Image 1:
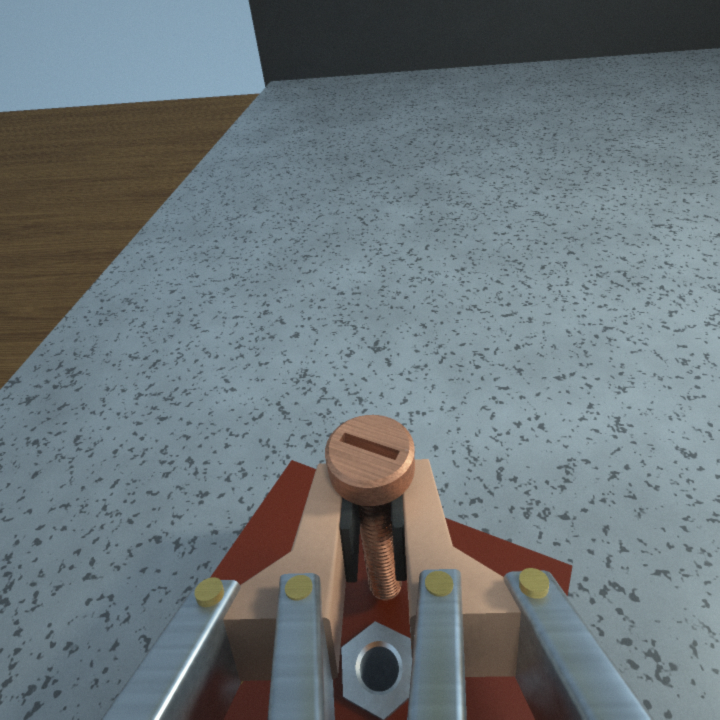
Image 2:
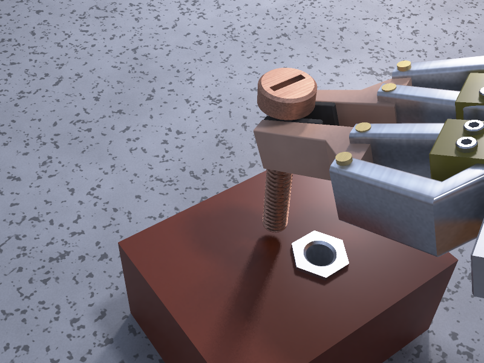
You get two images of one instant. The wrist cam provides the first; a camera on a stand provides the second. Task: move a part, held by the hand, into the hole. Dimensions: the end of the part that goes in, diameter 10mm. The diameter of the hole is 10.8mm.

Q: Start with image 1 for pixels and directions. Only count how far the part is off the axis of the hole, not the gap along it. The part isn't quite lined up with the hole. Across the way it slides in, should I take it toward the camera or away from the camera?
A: toward

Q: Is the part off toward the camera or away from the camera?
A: away from the camera

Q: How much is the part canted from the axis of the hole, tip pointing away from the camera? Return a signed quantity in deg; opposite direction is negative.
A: 0
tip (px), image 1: (385, 584)
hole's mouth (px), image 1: (379, 667)
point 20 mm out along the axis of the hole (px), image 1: (374, 641)
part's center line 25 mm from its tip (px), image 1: (380, 543)
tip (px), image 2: (274, 223)
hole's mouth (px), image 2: (320, 253)
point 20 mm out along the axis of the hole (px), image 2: (326, 218)
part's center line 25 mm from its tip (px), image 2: (279, 178)
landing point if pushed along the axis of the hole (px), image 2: (274, 228)
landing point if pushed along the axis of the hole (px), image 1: (385, 588)

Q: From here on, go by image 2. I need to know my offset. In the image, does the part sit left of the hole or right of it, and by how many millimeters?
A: Left of it, 18.9 mm

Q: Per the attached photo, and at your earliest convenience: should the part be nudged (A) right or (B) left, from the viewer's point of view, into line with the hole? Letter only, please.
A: A
